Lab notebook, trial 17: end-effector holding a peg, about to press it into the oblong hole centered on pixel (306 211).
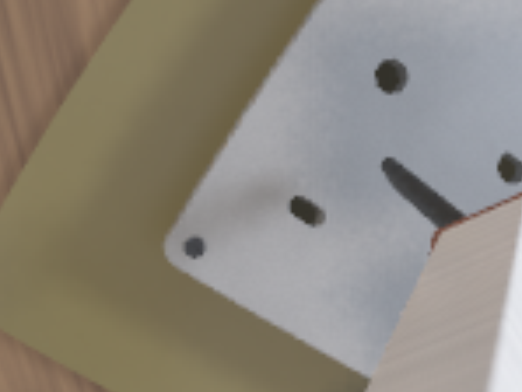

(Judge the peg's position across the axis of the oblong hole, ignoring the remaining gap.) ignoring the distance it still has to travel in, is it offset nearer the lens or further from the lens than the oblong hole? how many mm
further from the lens, 11.8 mm
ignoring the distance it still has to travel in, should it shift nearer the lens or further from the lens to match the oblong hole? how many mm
nearer the lens, 11.8 mm
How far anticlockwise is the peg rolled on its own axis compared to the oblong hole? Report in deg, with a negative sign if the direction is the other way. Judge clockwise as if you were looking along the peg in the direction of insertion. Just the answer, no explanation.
-22
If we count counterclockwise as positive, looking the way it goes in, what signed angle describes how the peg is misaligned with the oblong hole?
-22°
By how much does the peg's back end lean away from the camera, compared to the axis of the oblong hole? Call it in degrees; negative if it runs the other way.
-2
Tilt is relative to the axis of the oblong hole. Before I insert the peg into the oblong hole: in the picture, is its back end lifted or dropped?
Dropped
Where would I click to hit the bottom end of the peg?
(394, 173)
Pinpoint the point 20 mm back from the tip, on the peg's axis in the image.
(426, 201)
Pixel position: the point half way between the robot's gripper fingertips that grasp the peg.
(514, 262)
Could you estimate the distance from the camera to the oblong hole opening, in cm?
18.5 cm
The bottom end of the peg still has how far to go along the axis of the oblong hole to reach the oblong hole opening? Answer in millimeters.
Unclear from this far: about 12 to 31 mm. A closer look would help.
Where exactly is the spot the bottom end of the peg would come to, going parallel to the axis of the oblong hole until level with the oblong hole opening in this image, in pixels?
(366, 171)
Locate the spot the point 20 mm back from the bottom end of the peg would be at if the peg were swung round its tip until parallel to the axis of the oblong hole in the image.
(434, 177)
